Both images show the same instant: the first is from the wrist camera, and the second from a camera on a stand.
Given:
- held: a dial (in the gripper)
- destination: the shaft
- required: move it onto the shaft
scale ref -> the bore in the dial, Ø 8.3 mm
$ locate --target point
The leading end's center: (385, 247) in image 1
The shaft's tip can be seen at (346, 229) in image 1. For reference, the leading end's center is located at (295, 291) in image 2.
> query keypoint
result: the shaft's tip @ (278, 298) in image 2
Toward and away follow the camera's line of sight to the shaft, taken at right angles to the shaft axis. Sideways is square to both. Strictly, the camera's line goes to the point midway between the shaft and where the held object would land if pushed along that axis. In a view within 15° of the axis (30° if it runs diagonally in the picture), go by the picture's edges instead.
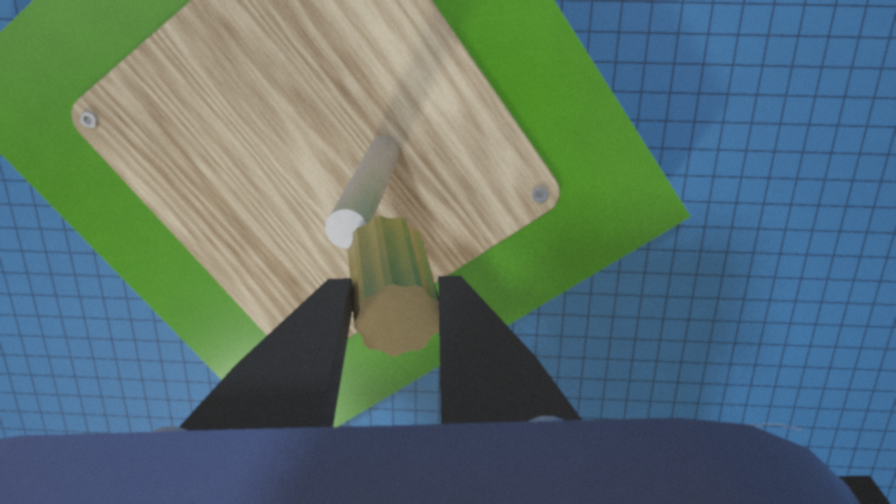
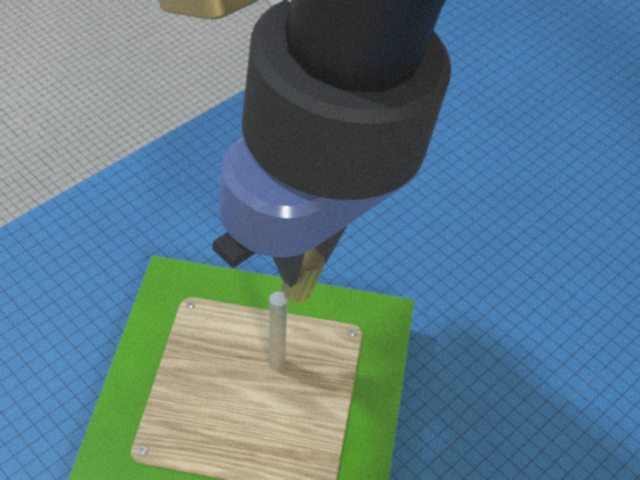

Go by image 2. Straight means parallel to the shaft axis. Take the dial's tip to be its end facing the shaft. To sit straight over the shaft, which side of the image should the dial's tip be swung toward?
Right
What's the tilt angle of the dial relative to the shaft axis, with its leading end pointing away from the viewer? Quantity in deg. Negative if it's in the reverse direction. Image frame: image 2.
-3
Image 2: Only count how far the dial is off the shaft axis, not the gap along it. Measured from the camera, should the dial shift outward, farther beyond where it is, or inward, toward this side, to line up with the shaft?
Inward
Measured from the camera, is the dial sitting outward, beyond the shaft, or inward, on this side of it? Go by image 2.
Outward
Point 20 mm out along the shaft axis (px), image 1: (323, 275)
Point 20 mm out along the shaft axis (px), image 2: (278, 271)
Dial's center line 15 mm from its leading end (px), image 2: (304, 270)
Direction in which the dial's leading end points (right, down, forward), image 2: [-0.29, 0.65, 0.70]
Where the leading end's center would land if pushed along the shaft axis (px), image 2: (295, 293)
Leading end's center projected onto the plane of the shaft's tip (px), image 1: (387, 244)
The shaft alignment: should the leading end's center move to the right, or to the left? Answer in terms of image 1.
Left
